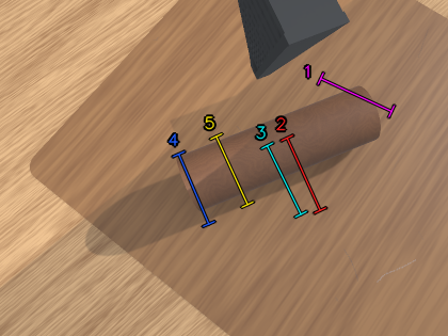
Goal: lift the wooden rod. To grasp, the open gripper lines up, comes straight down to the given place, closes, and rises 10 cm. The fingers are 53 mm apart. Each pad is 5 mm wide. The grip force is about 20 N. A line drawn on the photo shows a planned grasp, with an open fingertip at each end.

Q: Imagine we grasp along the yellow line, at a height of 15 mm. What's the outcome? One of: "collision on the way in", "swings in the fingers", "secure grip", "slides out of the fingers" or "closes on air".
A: secure grip
